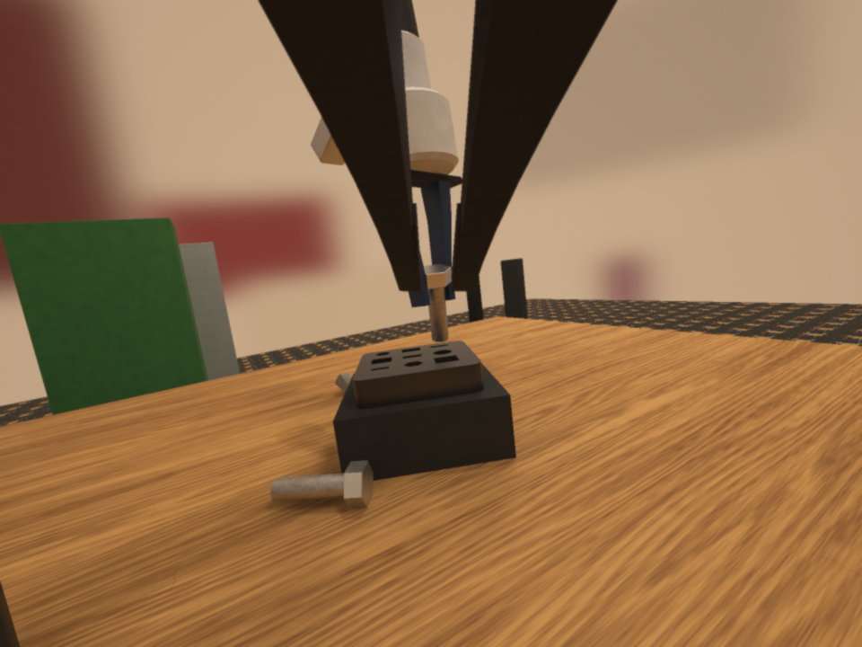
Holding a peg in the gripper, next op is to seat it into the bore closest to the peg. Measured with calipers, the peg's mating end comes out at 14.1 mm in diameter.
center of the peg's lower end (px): (440, 338)
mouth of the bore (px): (442, 352)
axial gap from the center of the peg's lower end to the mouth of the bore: 12 mm
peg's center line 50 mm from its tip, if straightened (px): (433, 278)
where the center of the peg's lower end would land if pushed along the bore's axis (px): (442, 352)
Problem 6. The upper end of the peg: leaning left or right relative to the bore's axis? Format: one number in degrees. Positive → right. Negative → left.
1
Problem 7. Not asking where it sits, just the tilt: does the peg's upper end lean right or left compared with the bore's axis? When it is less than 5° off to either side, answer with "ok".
ok
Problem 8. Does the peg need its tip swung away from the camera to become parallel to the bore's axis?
no
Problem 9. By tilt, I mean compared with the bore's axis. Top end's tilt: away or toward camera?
toward
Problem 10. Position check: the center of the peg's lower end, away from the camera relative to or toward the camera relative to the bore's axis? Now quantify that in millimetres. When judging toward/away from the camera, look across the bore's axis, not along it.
Can't tell exactly from this view: somewhere between 6 mm toward and 10 mm away. A closer look or another angle would help.
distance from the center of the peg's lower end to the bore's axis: 0 mm
